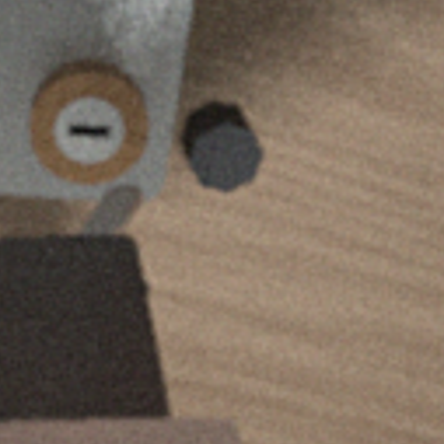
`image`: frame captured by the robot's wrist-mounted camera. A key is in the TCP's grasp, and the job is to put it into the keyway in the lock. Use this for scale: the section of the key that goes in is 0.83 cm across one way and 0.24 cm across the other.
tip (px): (131, 190)
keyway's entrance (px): (89, 131)
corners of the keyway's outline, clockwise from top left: (69, 123), (110, 126), (109, 138), (68, 135)
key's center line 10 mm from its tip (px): (119, 210)
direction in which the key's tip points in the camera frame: [0.28, -0.43, 0.86]
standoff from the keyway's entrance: 10.9 mm
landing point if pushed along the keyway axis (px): (127, 166)
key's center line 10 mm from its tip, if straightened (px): (135, 214)

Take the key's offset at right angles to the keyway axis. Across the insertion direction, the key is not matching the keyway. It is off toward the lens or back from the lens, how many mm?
Back from the lens, 9.1 mm.

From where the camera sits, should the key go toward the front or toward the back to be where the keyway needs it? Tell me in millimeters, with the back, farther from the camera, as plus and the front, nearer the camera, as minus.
-9.1 mm

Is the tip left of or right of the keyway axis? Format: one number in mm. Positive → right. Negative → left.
7.2

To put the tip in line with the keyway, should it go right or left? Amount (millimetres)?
7.2 mm left

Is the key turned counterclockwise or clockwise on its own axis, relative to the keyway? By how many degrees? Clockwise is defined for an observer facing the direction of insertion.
6° counterclockwise

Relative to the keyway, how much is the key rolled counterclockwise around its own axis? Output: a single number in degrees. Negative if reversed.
6

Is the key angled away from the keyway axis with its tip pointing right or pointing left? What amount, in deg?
16° right

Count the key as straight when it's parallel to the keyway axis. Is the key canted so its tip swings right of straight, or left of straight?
Right

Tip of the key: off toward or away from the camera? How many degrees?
Away, 6°

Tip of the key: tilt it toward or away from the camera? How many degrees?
Toward, 6°
